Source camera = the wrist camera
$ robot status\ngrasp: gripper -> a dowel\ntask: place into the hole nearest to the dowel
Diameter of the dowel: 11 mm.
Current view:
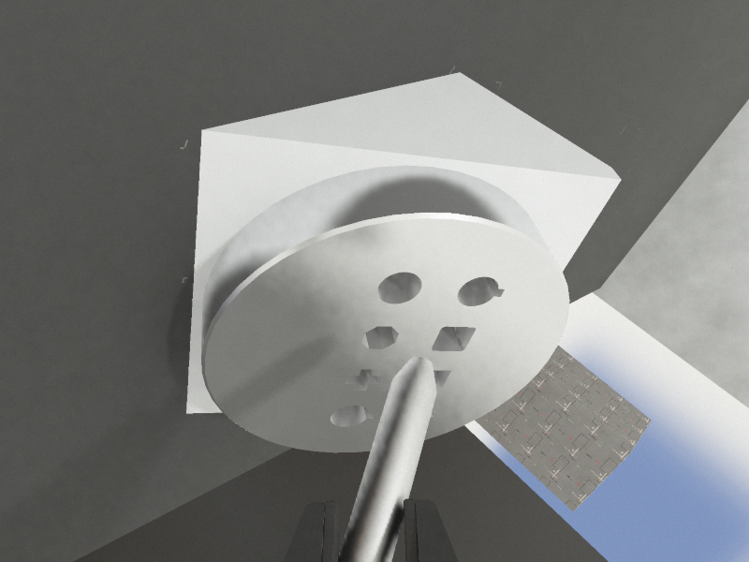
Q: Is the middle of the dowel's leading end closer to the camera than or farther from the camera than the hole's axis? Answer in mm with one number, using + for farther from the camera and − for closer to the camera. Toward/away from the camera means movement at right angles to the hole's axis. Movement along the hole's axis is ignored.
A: 0.3

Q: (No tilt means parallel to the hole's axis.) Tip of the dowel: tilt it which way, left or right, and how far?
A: 31° to the left

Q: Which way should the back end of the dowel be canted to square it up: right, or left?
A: It should be canted right.

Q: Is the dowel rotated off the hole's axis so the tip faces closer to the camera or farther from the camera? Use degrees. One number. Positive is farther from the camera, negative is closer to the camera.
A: -13

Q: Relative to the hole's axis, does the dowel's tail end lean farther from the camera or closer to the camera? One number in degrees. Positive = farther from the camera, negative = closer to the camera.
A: 13

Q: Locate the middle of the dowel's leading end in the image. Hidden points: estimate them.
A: [421, 361]

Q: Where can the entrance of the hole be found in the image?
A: [399, 288]

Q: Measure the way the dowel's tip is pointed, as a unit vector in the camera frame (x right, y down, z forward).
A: [0.30, -0.86, 0.41]

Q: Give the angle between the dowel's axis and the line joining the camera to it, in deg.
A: 71 deg

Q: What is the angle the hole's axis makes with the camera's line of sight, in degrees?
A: 48 deg

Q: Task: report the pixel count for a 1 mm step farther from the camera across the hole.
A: 2.5

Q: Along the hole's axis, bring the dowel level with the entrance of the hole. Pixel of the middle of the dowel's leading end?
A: [400, 289]
